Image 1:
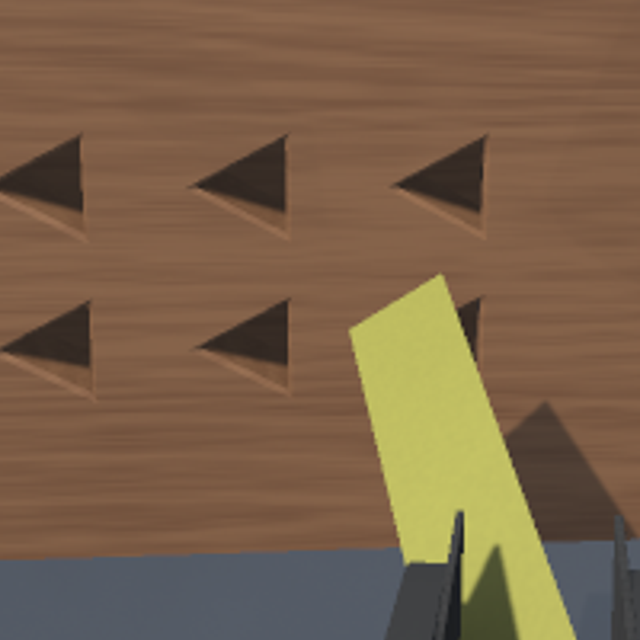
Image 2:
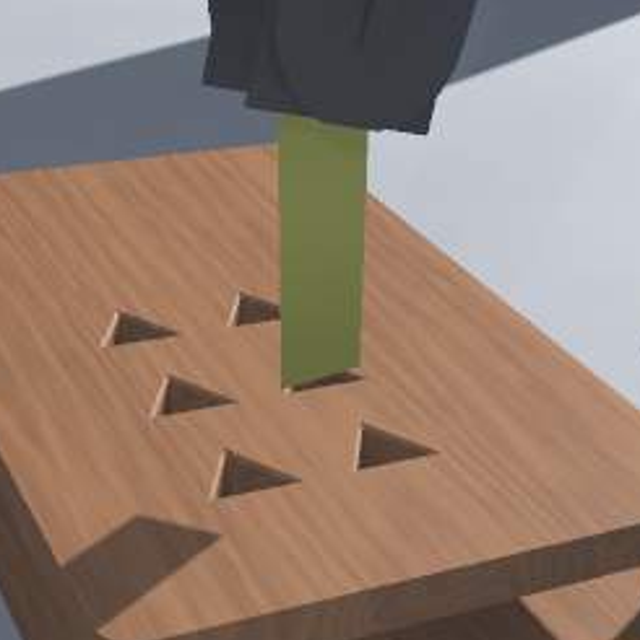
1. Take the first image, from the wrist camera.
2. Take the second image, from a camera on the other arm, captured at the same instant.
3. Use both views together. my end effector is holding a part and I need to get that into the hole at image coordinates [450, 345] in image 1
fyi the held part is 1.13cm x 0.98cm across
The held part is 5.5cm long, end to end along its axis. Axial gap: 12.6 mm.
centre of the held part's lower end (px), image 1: (410, 320)
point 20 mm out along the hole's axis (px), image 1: (453, 455)
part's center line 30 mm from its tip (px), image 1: (481, 549)
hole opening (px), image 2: (245, 476)
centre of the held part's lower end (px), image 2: (310, 362)
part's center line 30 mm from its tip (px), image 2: (311, 177)
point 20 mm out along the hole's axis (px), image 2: (248, 341)
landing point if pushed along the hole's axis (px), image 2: (307, 443)
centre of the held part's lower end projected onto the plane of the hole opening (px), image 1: (411, 262)
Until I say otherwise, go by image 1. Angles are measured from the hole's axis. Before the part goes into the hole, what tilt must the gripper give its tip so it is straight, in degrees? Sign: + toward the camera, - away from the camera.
-8.3°
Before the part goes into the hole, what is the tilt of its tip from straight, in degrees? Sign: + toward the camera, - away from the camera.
+8.3°
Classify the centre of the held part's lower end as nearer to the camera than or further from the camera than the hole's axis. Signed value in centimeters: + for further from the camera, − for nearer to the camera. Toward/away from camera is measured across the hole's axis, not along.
-1.12
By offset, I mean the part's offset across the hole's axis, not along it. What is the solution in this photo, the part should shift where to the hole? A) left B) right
B
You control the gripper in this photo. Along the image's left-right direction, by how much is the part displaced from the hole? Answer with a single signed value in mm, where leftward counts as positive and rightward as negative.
+4.5 mm
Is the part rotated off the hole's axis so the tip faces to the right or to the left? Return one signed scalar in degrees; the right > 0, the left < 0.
-12.5
